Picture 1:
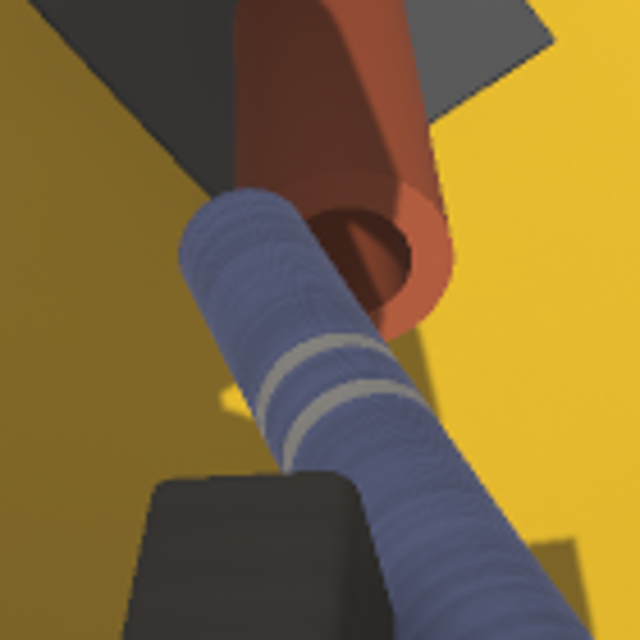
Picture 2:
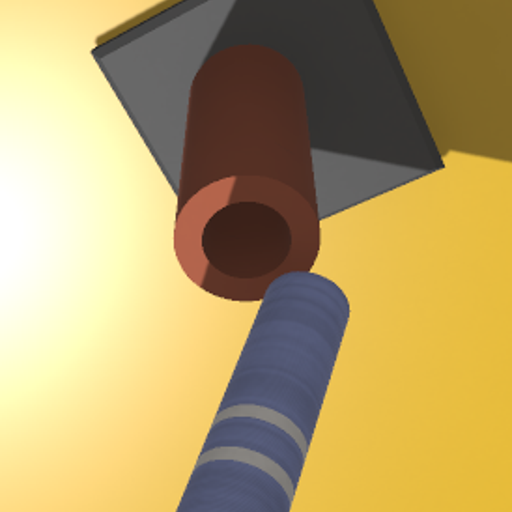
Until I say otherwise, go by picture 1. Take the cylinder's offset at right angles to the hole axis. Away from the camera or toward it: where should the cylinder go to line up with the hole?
Away from it
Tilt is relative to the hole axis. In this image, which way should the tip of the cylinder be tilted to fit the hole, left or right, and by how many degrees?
Right, 14 degrees
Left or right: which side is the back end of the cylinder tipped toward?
Right
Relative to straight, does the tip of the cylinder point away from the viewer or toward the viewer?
away
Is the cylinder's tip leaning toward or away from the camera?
It's leaning away from the camera.
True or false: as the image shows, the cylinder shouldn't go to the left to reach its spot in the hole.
True
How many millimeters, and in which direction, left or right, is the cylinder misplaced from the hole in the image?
6.4 mm, left
